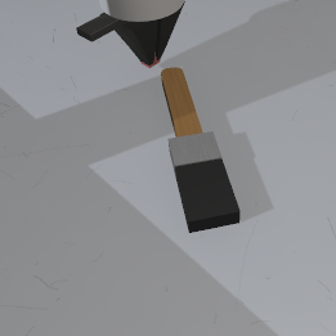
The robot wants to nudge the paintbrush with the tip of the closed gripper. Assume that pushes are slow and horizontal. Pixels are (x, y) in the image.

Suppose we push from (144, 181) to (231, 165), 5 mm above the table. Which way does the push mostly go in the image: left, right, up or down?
right

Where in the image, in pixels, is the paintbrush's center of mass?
(191, 144)

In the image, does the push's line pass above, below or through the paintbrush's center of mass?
Below it

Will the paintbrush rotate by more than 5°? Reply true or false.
true
